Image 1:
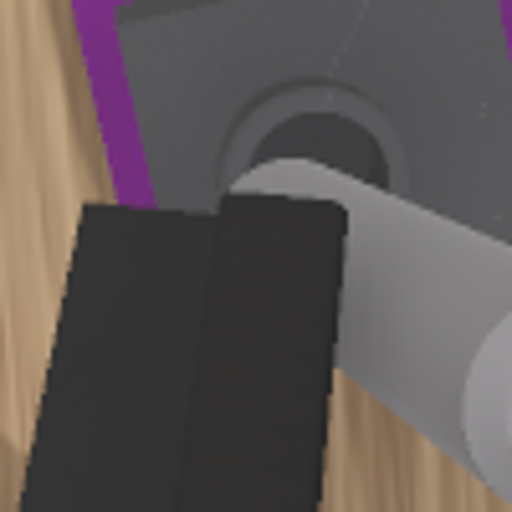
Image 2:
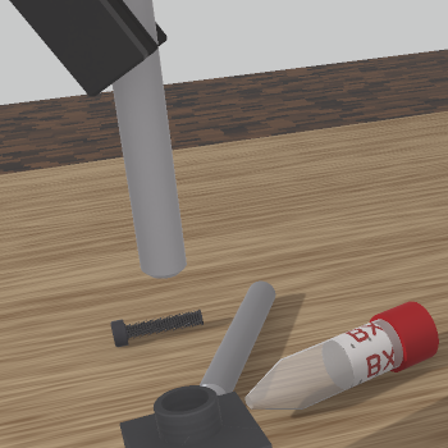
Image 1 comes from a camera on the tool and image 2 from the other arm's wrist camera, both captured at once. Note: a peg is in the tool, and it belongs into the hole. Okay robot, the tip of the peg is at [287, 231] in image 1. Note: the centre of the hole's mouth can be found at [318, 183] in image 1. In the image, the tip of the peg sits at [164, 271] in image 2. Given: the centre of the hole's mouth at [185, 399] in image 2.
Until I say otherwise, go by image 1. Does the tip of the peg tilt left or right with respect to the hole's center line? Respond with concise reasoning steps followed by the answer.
Tip at [287, 231]
50 mm back along its center line: [439, 322]
If it were straight, that would be at [346, 375]
The difference has a component of 94.3 px right
At about 19.68 px/mm, that's 94.3 / 19.68 = 4.8 mm
Its back end leans asin(4.8 / 50) = 6° that way, so its tip points left
So: left

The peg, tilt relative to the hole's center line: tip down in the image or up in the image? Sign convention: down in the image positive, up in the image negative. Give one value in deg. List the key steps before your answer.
Tip at [287, 231]
50 mm back along its center line: [439, 322]
If it were straight, that would be at [346, 375]
The difference has a component of 48.8 px up in the image
At about 19.43 px/mm, that's 48.8 / 19.43 = 2.5 mm
Its back end leans asin(2.5 / 50) = 3° that way, so its tip points down in the image
So: 3
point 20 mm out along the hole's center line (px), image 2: [169, 323]
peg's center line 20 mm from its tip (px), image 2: [152, 189]
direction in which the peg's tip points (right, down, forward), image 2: [-0.03, 0.86, 0.52]
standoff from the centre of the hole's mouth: 31.0 mm
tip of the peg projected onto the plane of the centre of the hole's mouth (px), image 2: [188, 390]
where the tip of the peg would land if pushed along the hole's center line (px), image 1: [263, 173]

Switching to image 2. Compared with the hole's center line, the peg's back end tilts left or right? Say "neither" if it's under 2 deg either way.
right

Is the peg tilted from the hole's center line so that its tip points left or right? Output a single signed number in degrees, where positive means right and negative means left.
-3
